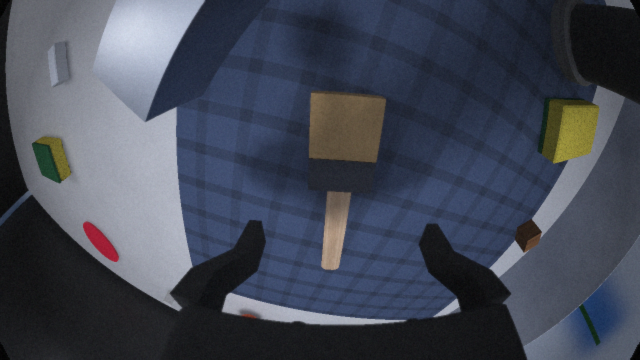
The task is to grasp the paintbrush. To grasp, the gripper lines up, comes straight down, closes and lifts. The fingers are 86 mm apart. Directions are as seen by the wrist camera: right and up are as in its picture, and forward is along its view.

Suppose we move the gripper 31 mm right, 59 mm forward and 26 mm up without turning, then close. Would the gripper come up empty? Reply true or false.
true

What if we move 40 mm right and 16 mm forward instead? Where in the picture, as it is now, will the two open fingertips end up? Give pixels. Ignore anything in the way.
(337, 226) and (462, 224)

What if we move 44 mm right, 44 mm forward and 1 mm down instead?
(339, 219) and (446, 219)
